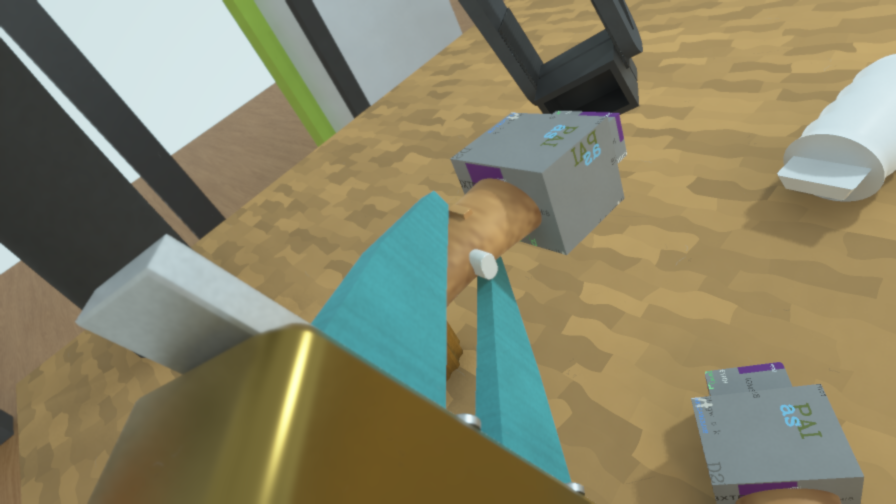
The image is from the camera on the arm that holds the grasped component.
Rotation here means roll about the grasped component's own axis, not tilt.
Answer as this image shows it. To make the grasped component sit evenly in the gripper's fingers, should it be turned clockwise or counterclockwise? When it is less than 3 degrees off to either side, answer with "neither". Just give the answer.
Counterclockwise

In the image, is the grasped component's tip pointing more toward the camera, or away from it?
Away

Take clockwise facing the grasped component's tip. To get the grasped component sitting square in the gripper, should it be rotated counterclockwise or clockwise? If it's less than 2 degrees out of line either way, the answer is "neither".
Clockwise

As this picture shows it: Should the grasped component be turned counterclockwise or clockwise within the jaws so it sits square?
Counterclockwise
